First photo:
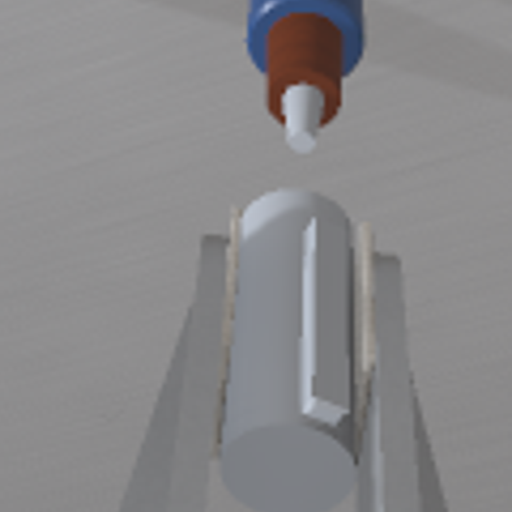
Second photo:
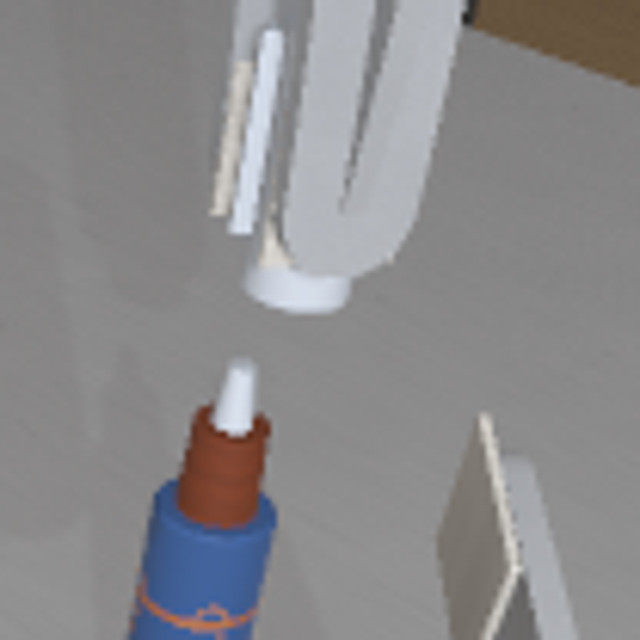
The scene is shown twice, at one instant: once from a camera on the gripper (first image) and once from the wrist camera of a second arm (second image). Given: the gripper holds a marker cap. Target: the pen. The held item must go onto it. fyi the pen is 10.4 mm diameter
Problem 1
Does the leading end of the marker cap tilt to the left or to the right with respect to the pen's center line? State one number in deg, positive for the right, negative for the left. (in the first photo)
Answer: 0
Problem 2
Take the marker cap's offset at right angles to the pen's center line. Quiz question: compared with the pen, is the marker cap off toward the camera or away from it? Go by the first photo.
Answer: Away from it
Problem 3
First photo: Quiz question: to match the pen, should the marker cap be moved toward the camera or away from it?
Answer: Toward it
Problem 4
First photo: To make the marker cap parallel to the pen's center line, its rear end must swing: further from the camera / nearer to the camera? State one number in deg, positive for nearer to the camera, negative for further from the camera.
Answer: 0
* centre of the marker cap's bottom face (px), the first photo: [295, 231]
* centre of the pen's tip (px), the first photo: [302, 142]
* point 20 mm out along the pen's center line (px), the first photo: [298, 263]
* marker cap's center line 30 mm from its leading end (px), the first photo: [288, 449]
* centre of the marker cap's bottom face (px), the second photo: [294, 288]
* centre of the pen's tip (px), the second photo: [243, 365]
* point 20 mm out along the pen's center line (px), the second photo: [271, 212]
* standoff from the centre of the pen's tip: 10 mm
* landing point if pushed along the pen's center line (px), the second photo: [279, 362]
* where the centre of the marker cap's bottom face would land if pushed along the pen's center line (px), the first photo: [297, 173]
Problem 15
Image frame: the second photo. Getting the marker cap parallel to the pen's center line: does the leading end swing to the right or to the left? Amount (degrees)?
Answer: 0°
